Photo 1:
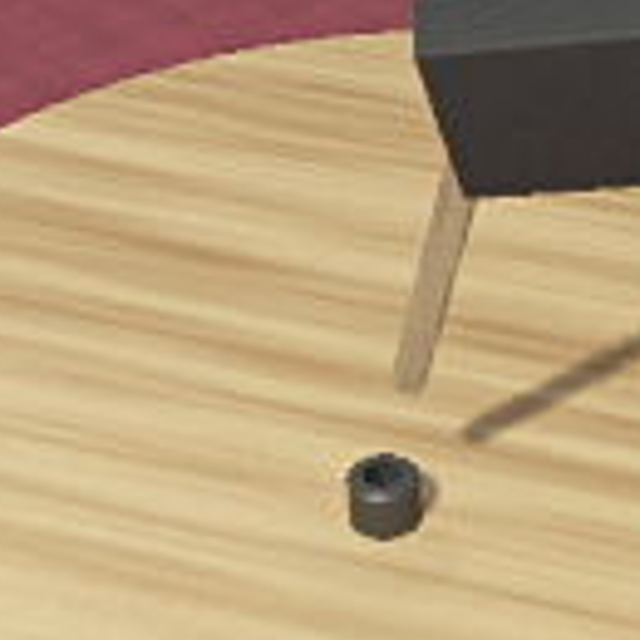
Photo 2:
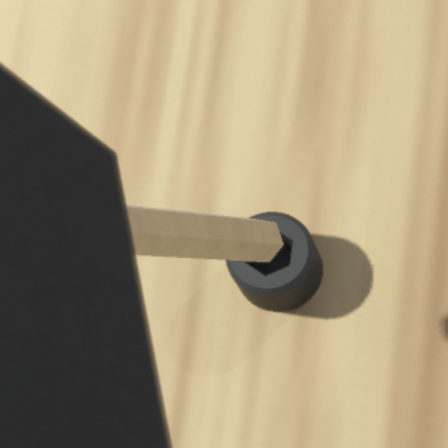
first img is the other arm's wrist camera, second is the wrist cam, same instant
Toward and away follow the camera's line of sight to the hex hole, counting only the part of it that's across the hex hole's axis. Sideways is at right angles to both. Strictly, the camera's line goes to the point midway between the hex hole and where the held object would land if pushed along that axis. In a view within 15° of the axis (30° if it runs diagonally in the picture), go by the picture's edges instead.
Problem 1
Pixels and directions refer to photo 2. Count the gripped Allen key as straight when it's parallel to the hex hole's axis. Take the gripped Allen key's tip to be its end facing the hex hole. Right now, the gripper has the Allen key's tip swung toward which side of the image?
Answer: Right
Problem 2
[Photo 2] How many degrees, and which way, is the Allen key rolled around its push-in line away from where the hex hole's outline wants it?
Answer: 22° counterclockwise.
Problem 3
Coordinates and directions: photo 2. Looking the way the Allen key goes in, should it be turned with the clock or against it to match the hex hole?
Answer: With it
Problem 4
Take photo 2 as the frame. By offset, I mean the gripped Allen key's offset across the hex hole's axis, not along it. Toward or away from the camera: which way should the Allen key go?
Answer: Away from the camera
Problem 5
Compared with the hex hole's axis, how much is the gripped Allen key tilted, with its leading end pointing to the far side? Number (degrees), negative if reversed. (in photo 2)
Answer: 8
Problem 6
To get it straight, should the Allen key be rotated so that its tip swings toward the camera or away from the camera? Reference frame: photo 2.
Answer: Toward the camera
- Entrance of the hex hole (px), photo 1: (383, 474)
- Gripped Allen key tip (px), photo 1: (407, 383)
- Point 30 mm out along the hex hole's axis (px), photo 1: (361, 166)
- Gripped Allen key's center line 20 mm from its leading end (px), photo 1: (448, 228)
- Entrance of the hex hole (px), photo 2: (268, 251)
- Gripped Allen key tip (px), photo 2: (263, 240)
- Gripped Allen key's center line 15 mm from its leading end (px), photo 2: (158, 232)
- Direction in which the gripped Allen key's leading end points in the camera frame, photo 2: [0.60, 0.05, 0.80]
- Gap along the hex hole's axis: 9 mm
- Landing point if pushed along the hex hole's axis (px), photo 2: (285, 281)
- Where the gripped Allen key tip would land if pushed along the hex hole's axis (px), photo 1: (412, 468)
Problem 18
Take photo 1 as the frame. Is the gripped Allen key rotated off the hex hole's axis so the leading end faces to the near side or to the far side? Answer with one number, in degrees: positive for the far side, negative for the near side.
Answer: 18
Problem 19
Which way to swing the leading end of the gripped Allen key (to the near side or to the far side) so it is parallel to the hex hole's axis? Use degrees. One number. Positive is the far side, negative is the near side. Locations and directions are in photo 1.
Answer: -18
